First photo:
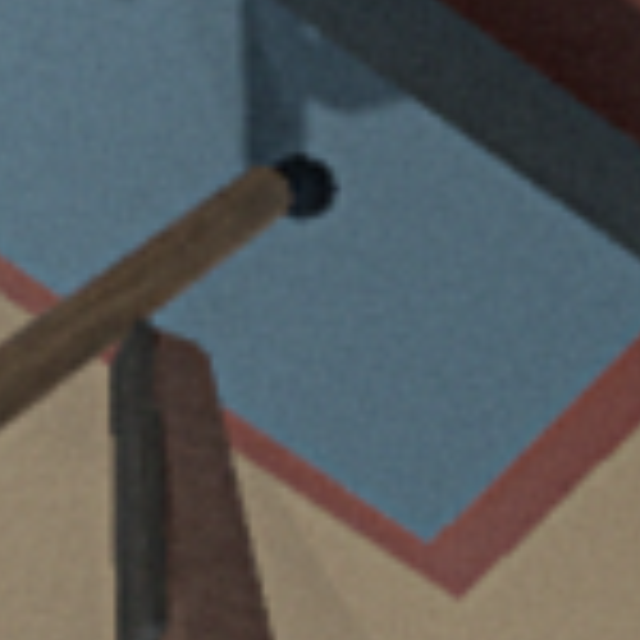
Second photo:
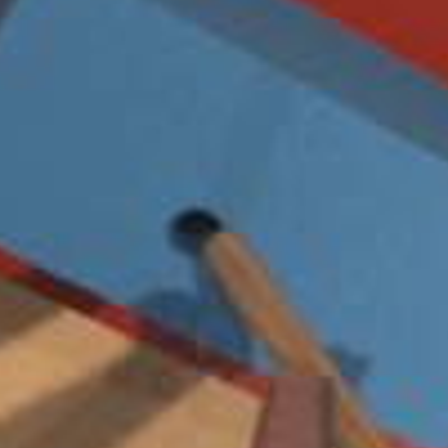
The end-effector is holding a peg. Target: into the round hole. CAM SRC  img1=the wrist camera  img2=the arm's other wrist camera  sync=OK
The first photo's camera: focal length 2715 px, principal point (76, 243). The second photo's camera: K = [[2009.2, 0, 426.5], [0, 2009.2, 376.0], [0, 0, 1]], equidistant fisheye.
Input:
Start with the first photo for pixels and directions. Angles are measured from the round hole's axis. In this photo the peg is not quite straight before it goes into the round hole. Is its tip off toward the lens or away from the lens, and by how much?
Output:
Away from the lens, 7°

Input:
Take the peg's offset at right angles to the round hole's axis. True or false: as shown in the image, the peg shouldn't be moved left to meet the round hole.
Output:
True

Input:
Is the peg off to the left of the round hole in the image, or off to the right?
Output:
It's off to the left.

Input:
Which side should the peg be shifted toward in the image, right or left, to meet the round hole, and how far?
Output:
Right, 2.8 mm

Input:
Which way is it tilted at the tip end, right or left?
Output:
right

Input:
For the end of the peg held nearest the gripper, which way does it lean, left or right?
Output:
left
